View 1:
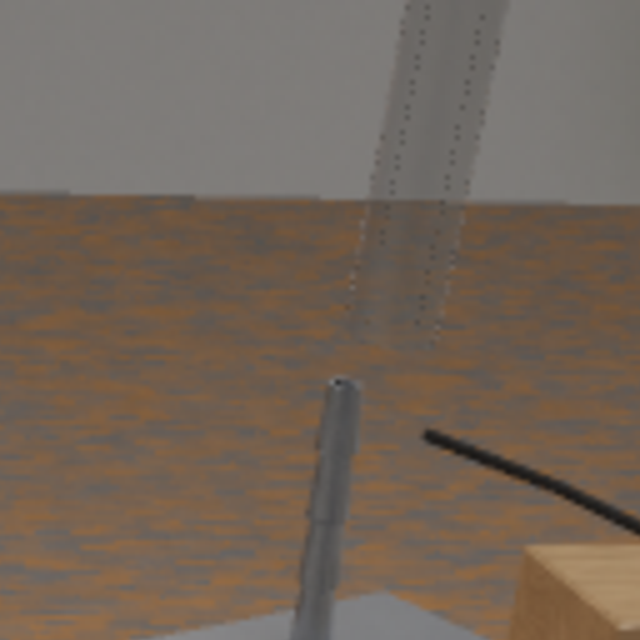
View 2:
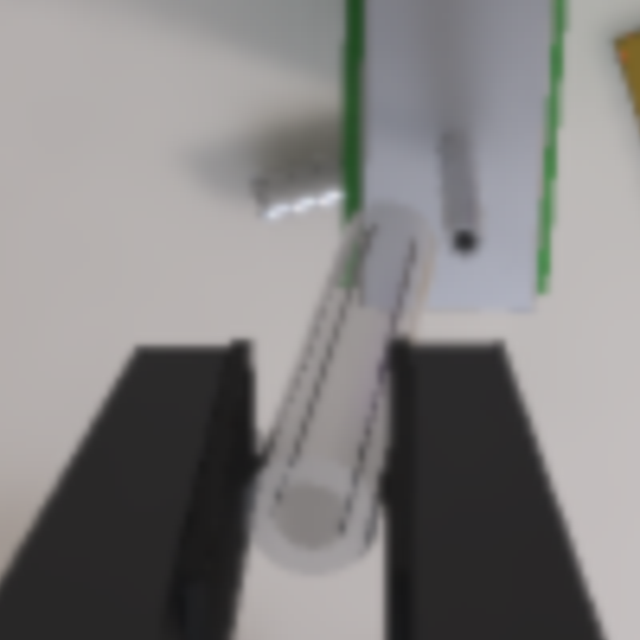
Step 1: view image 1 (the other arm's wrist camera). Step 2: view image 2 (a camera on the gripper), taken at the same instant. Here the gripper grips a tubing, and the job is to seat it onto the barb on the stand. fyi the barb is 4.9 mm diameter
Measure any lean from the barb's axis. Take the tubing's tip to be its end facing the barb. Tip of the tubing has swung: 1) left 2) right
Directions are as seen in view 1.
1
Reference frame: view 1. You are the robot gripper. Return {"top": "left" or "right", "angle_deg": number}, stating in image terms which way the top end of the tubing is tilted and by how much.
{"top": "right", "angle_deg": 3}
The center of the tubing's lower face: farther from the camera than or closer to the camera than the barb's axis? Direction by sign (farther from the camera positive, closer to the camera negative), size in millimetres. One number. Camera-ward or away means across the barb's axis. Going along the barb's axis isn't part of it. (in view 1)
-7.1
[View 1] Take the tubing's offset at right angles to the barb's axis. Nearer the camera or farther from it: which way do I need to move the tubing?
Farther from it.
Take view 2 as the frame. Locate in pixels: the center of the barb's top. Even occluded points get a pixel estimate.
(464, 241)
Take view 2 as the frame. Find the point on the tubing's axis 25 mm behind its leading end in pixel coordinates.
(359, 351)
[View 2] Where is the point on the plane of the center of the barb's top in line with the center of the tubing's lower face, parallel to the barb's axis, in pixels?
(390, 219)
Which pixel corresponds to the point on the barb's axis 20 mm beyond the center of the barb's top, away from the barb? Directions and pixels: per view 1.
(372, 186)
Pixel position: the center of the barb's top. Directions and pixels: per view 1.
(345, 383)
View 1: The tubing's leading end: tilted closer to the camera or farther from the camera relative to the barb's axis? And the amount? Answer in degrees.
5° farther
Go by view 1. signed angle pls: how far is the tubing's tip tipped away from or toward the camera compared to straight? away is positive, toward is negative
+5°
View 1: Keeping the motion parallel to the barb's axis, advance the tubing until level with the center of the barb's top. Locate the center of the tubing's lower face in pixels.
(379, 406)
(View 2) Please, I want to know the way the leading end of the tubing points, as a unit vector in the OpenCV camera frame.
[0.07, -0.36, 0.93]
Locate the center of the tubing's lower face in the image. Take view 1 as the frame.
(389, 334)
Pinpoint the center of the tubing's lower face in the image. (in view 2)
(390, 245)
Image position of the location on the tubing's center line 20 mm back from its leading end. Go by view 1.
(430, 134)
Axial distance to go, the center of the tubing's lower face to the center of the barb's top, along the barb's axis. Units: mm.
7.3 mm
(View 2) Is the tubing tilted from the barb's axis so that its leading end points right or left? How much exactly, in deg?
6° right
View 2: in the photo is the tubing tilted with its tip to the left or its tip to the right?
right
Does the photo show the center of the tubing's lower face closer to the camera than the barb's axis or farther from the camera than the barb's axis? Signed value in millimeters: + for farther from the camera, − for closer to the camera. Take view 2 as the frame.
-2.7
